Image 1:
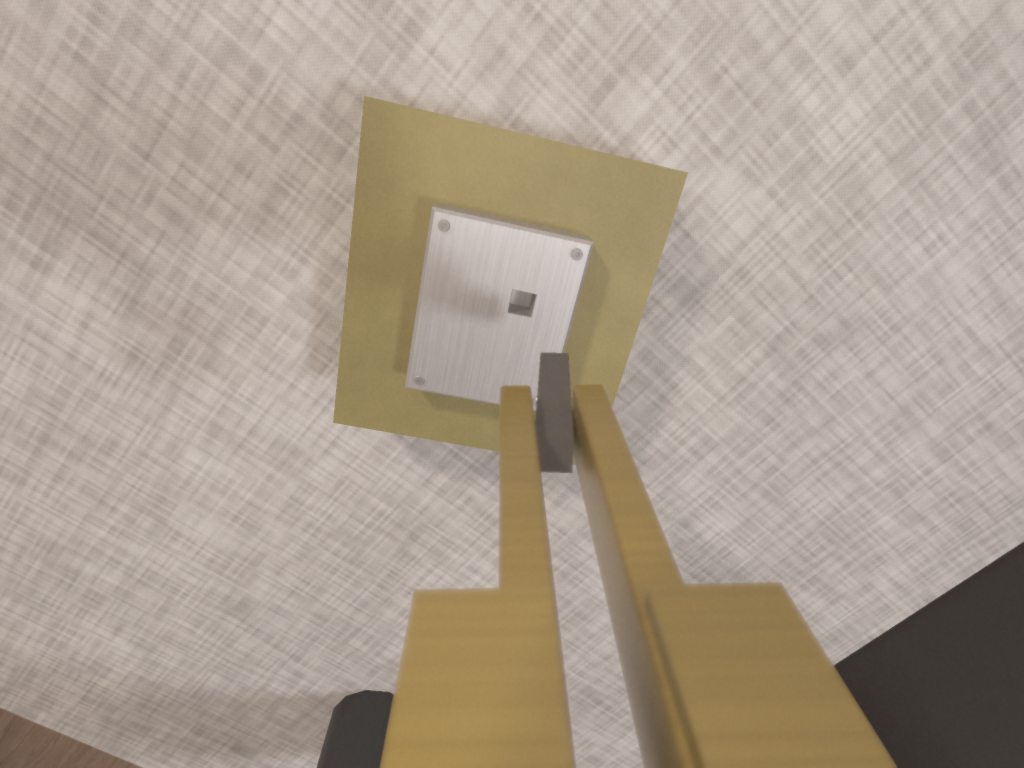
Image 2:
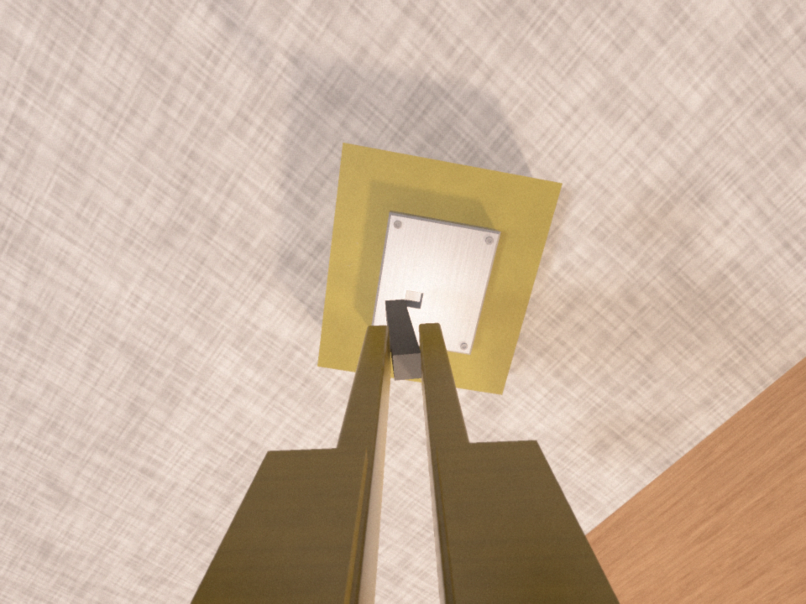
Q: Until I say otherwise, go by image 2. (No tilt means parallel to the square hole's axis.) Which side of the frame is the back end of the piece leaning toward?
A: Right
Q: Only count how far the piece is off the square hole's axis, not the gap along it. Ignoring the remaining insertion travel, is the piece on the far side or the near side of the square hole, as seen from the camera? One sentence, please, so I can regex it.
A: It is on the near side.
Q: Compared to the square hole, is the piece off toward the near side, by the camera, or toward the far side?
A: Toward the near side, 8 mm.
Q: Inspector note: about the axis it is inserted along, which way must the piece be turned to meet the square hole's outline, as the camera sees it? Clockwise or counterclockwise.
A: clockwise
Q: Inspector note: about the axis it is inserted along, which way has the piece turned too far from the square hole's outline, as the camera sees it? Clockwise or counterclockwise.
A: counterclockwise
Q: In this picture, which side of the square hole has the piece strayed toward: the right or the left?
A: It has strayed toward the left.
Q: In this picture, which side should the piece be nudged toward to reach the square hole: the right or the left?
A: It should be nudged toward the right.
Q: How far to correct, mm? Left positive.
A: -9 mm
